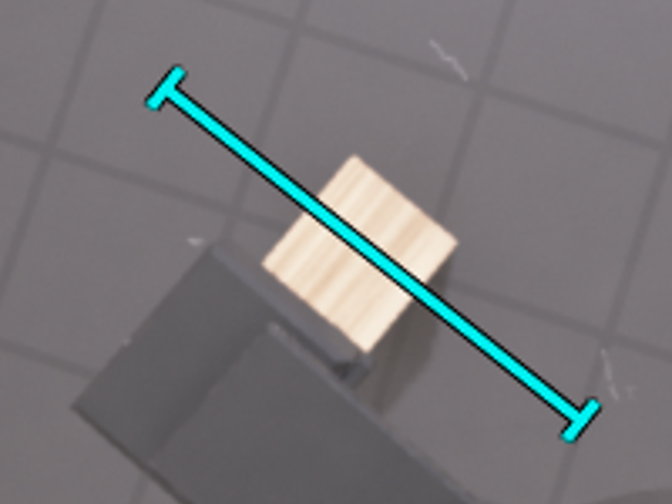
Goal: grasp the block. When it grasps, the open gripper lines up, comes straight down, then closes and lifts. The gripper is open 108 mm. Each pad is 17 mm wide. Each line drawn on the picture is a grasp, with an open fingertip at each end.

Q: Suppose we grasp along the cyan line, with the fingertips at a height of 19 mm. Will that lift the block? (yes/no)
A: yes
